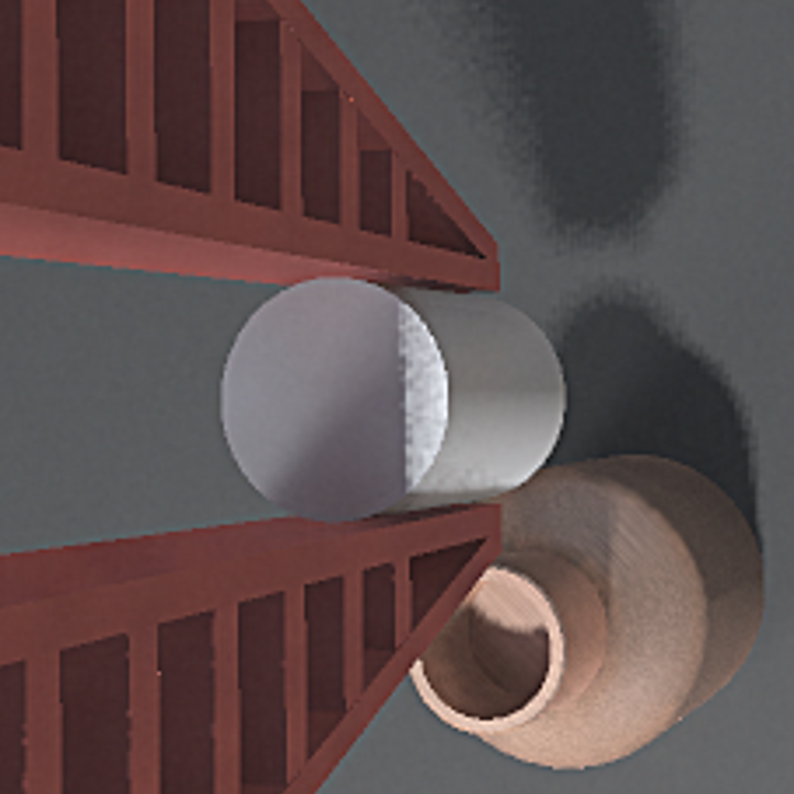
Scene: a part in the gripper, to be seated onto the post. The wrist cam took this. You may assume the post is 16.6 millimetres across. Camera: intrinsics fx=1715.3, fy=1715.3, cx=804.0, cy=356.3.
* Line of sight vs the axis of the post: 24°
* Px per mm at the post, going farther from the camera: 9.7
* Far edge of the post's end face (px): (406, 666)
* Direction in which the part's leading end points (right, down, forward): [0.20, 0.02, 0.98]
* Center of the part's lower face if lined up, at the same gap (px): (478, 652)
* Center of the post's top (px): (484, 649)
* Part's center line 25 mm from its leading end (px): (350, 399)
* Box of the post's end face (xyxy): [405, 565, 565, 734]
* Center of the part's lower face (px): (468, 397)
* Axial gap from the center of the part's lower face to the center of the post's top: 1.5 mm
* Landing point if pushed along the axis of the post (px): (474, 397)
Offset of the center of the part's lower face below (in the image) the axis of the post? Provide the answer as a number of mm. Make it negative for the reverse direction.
-24.1
